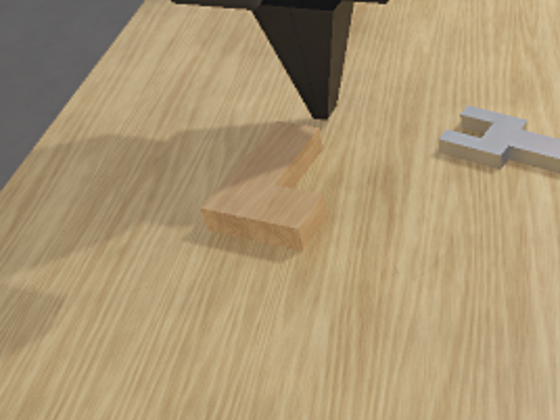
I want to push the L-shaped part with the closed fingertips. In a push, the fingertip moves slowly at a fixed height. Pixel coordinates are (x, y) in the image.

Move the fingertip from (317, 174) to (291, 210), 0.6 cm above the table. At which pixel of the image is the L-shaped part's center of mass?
(271, 186)

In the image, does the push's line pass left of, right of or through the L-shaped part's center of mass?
Right of it

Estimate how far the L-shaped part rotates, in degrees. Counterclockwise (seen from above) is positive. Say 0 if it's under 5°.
-15
